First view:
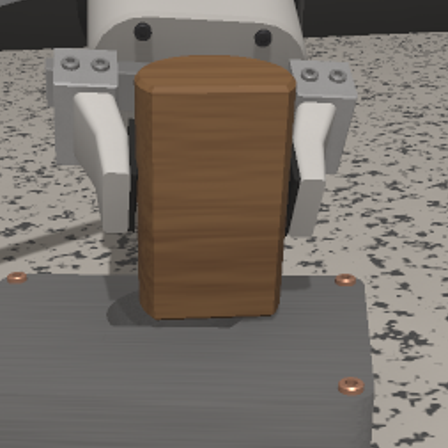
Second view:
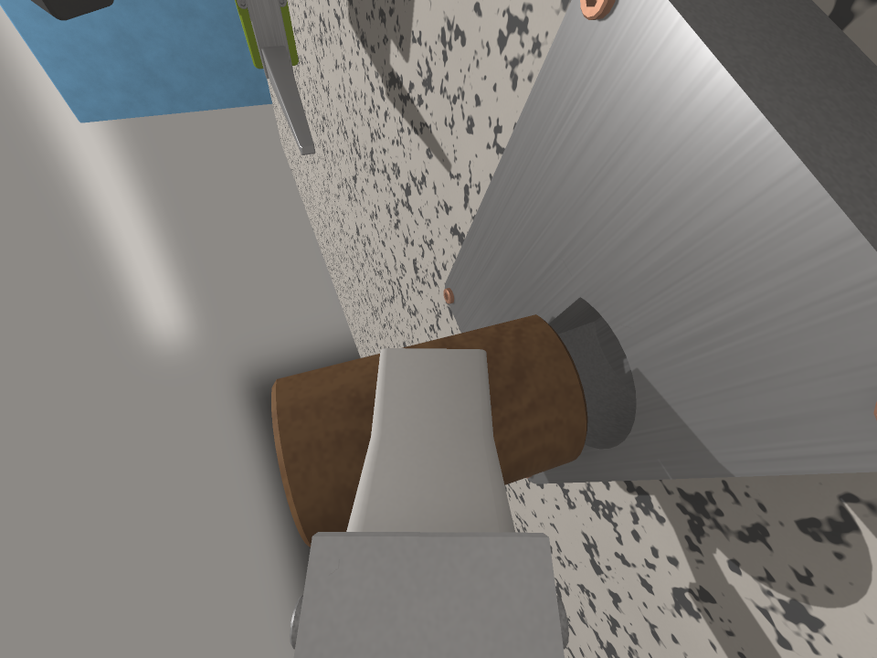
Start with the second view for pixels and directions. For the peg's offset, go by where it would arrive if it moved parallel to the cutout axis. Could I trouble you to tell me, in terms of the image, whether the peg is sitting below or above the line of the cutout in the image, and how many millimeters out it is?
Below, 1.3 mm

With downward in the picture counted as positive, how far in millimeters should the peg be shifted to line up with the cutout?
-1.3 mm

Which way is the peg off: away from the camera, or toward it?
away

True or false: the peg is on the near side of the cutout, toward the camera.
False

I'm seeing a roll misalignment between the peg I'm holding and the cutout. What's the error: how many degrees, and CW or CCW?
13° CCW

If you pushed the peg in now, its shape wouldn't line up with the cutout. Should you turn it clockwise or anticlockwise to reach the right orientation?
Turn it clockwise.

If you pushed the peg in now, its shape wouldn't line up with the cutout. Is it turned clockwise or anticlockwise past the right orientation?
It's turned anticlockwise past it.

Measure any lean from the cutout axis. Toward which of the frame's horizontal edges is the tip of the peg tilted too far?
Toward the bottom edge

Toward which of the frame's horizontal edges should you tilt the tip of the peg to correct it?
Toward the top edge

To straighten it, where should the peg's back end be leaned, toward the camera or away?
It should be leaned toward the camera.

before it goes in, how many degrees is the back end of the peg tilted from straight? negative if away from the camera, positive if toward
-4°
